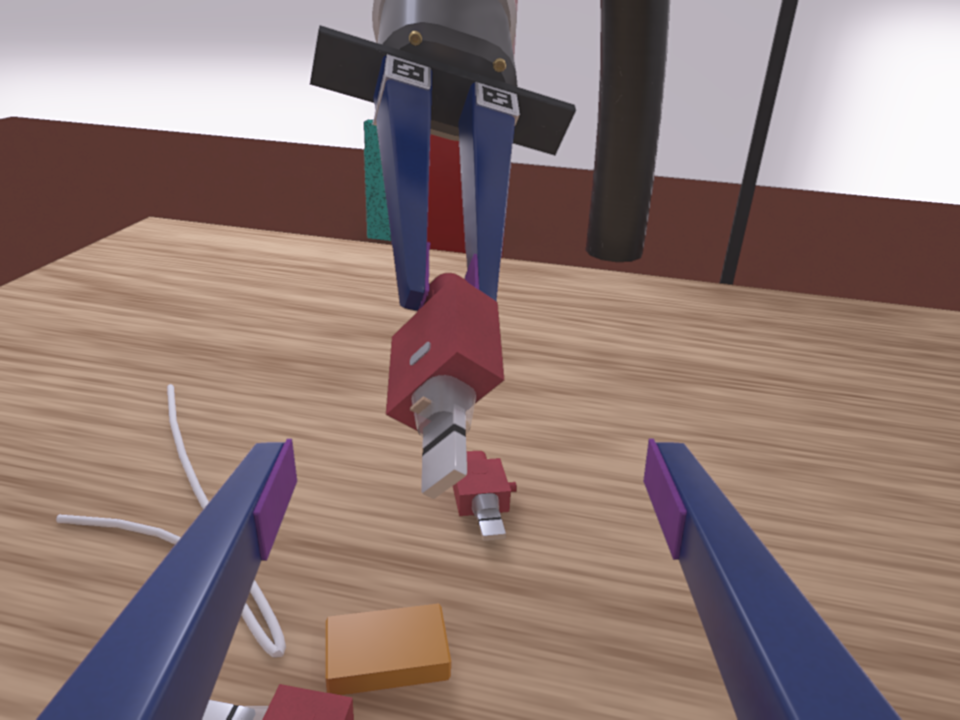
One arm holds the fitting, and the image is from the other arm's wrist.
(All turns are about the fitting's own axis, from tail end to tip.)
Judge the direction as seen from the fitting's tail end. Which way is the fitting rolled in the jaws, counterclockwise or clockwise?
counterclockwise
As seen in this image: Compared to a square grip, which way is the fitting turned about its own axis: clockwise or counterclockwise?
clockwise
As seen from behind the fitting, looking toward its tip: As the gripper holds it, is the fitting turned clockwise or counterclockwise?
counterclockwise
